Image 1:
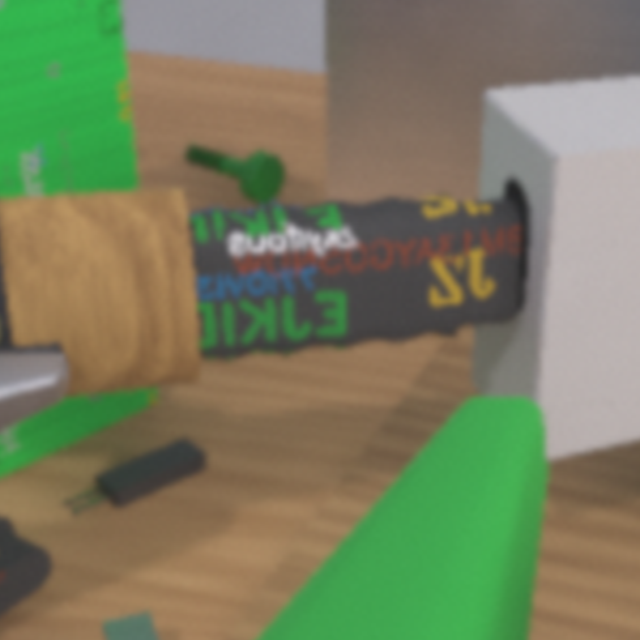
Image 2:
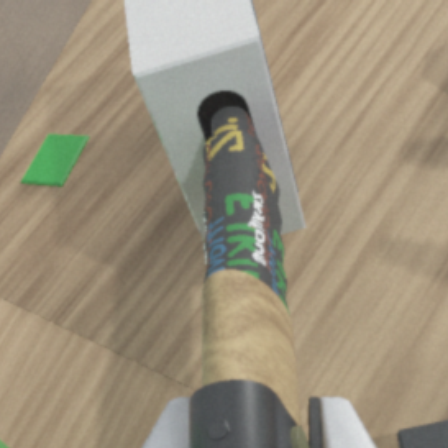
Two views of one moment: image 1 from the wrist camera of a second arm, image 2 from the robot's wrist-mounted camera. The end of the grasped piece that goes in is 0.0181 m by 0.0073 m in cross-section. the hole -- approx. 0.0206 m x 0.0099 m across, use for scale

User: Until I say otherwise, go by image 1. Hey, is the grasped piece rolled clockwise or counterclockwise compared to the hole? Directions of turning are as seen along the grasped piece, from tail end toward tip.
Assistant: Counterclockwise
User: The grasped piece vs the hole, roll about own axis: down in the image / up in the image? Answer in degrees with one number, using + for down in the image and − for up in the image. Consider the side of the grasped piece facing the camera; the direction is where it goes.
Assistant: -7
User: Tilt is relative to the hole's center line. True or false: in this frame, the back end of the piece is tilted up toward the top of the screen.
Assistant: True
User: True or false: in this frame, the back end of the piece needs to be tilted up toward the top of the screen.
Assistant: False
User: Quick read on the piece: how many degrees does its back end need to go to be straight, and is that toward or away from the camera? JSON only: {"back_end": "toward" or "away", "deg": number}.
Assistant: {"back_end": "toward", "deg": 5}
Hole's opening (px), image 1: (514, 246)
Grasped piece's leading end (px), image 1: (511, 261)
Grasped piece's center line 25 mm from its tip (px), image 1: (330, 276)
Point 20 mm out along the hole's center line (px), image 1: (377, 266)
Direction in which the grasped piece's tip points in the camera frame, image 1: [0.91, -0.11, 0.40]
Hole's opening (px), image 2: (230, 135)
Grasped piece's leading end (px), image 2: (240, 142)
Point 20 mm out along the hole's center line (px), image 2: (245, 208)
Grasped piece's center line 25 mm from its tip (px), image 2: (245, 238)
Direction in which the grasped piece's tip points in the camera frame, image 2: [-0.05, -0.85, 0.52]
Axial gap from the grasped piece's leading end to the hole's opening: 1 mm
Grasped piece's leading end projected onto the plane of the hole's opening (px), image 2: (239, 138)
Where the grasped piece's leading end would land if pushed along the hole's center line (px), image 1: (518, 260)
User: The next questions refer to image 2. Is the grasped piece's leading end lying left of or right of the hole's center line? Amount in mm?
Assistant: 2 mm right
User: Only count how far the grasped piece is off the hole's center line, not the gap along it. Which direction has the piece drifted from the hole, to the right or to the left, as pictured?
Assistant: It has drifted to the right.
